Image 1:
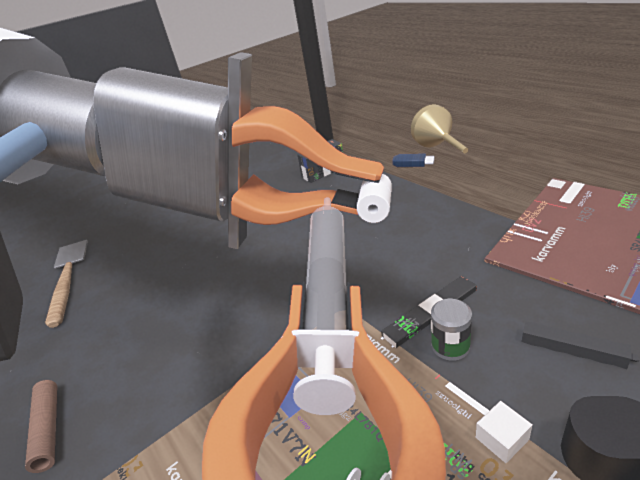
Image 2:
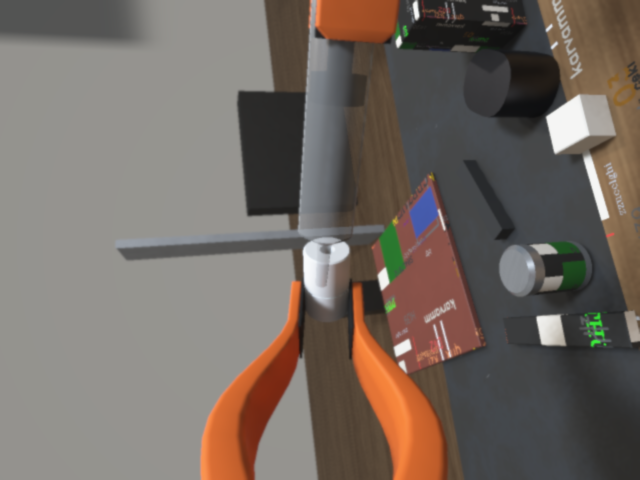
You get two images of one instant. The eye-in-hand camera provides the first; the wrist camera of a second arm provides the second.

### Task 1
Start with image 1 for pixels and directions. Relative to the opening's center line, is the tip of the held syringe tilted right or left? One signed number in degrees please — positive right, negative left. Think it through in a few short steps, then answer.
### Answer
Tip at [327, 200]
50 mm back along its center line: [326, 277]
If it were straight, that would be at [303, 265]
The difference has a component of 24.4 px right
At about 2.91 px/mm, that's 24.4 / 2.91 = 8.4 mm
Its rear end leans asin(8.4 / 50) = 10° that way, so its tip points left
Answer: -10
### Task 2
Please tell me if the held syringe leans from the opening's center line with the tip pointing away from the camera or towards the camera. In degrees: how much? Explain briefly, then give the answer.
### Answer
If it were straight, the held syringe would be seen about 28° from end-on
It's seen about 32° from end-on
Its rear end leans 32 - 28 = 4° away from the camera, so its tip points towards the camera
Answer: 4° towards
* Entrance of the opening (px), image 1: [372, 208]
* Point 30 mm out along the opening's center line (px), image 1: [367, 245]
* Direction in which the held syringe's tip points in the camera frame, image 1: [0.02, -0.61, 0.79]
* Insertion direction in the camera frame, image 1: [0.17, -0.53, 0.83]
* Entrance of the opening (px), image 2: [327, 249]
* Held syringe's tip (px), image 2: [320, 284]
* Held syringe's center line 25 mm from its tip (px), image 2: [328, 194]
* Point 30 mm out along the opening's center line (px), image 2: [327, 157]
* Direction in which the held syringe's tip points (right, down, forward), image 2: [-0.07, 0.91, 0.42]
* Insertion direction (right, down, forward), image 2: [0.00, 0.83, 0.56]
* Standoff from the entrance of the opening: 2.7 mm
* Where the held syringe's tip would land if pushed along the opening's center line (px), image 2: [320, 292]
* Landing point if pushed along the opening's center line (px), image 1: [328, 197]
